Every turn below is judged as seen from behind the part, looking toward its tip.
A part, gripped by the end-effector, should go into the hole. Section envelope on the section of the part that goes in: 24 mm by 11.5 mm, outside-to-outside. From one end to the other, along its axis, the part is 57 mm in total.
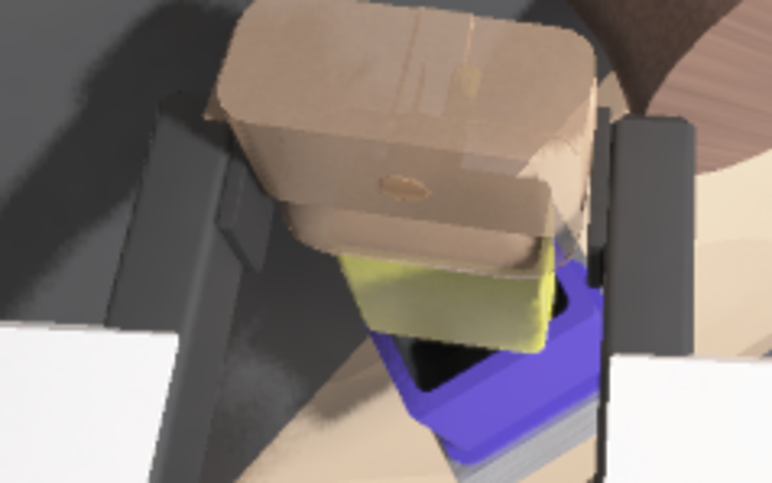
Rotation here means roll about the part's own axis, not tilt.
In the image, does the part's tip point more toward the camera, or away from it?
away
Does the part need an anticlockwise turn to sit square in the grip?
yes
